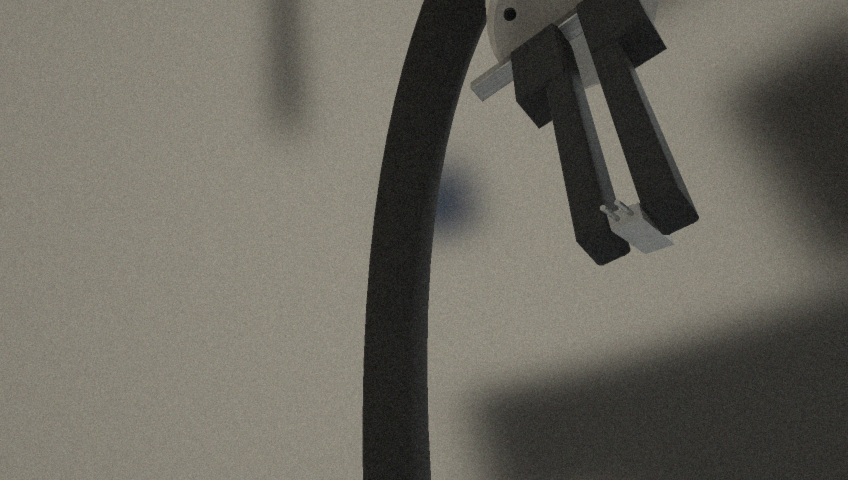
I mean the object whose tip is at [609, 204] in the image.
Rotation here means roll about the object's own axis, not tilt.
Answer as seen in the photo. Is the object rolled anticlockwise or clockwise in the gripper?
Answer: clockwise

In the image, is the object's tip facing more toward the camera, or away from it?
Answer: toward

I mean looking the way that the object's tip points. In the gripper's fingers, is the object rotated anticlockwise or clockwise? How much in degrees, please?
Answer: anticlockwise, 7 deg

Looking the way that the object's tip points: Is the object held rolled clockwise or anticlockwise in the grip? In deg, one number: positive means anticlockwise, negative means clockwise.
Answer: 7
